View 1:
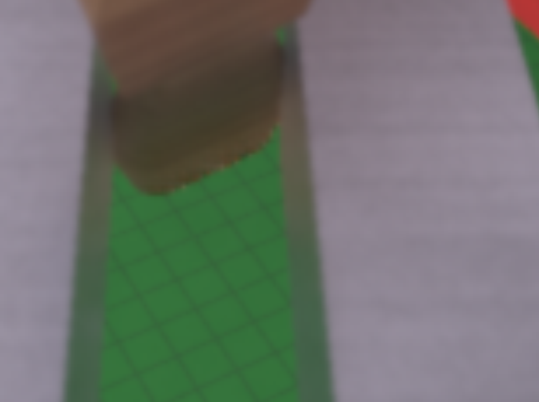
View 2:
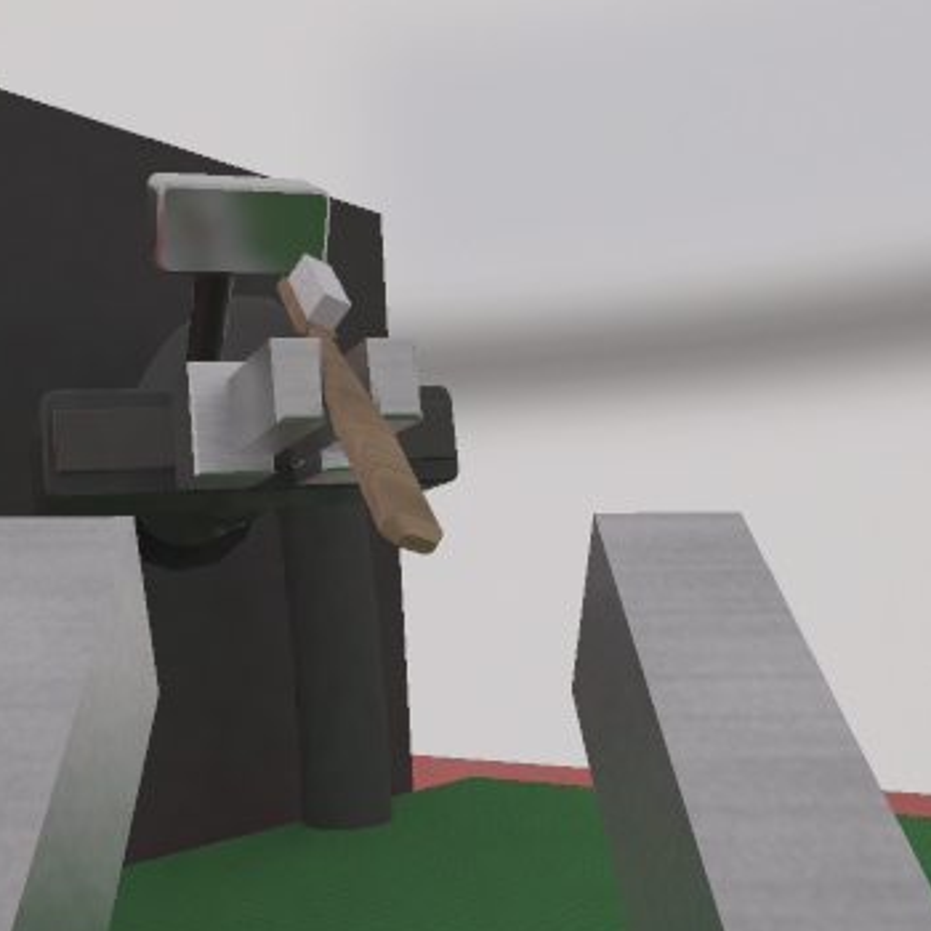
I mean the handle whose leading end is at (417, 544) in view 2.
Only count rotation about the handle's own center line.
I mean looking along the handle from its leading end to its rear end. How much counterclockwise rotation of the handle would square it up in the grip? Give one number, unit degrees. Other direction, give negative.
24

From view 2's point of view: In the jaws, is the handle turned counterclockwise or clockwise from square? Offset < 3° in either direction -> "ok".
Clockwise

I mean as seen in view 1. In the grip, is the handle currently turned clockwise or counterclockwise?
Counterclockwise
